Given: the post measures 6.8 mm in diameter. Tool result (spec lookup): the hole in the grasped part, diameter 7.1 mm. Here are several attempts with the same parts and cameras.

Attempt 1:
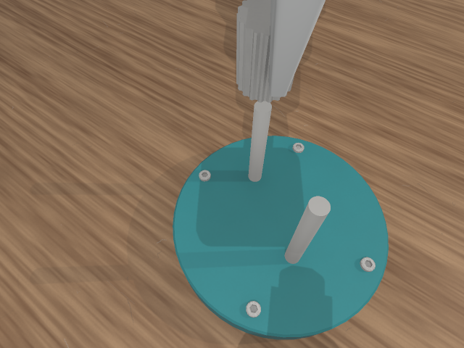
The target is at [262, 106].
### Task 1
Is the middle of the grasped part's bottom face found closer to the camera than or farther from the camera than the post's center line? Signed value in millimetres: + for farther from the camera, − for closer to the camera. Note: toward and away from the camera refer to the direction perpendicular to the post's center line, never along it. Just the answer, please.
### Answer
-6.8
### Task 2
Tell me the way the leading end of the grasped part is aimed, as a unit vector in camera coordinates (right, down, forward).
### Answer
[0.01, 0.48, 0.88]

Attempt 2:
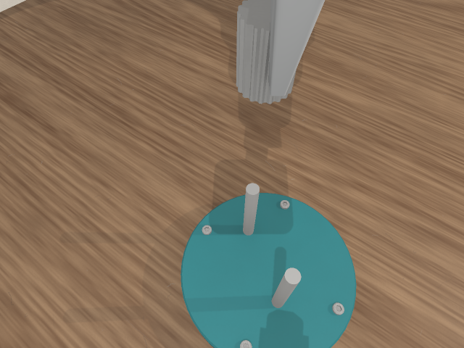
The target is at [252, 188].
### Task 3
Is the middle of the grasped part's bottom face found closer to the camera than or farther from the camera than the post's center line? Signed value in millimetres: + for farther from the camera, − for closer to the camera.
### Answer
0.0
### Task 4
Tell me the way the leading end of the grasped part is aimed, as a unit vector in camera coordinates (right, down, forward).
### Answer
[0.00, 0.56, 0.83]

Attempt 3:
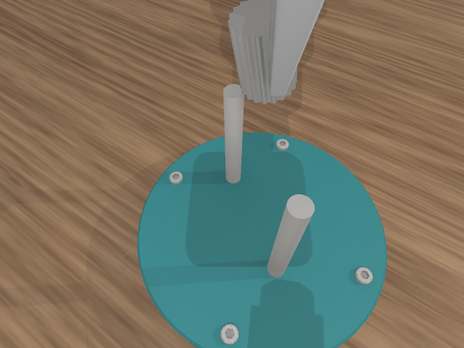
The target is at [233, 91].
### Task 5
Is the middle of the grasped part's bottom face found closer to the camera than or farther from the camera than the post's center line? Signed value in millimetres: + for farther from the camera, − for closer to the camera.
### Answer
+2.6
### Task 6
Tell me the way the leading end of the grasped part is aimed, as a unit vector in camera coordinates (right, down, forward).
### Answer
[0.17, 0.49, 0.85]

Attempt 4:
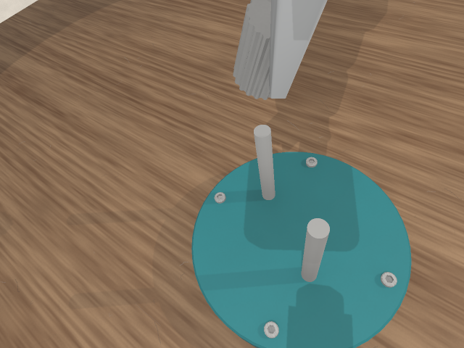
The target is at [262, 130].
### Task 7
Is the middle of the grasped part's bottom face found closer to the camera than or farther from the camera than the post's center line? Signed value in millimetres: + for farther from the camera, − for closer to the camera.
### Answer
0.0
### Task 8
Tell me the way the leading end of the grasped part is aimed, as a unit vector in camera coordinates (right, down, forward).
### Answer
[-0.14, 0.36, 0.92]

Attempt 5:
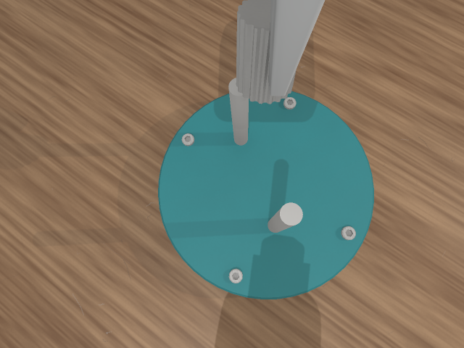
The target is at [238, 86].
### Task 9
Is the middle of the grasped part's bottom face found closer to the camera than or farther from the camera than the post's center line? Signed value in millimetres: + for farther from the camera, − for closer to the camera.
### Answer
-0.9
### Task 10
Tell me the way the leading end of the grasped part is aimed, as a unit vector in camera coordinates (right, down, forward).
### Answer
[0.00, 0.56, 0.83]

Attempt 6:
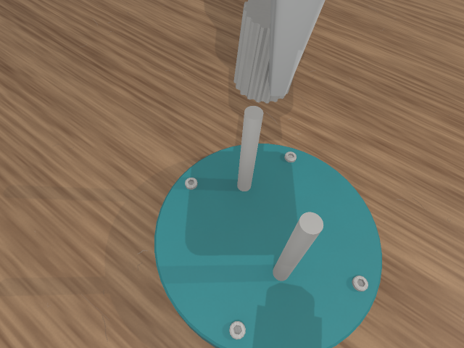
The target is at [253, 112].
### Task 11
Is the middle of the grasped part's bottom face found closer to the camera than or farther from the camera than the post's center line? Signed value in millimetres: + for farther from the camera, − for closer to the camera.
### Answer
-0.2
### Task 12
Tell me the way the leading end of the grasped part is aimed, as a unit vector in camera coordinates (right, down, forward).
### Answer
[-0.10, 0.53, 0.84]

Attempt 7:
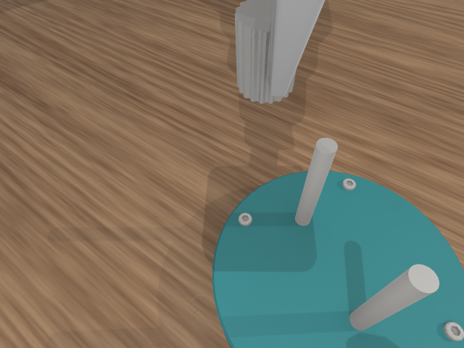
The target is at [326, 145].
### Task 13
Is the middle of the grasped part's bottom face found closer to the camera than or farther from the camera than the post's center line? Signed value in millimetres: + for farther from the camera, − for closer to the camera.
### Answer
+10.4
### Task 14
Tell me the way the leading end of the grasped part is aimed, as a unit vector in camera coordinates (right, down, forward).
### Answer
[0.04, 0.54, 0.84]

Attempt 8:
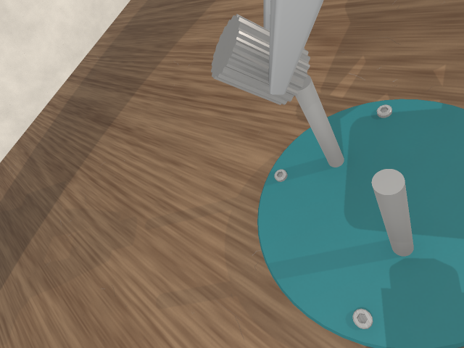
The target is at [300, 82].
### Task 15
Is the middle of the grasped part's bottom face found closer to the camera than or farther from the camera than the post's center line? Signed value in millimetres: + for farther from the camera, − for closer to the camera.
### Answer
-1.4
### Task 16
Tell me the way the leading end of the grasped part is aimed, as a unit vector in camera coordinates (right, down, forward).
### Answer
[0.88, 0.23, 0.41]
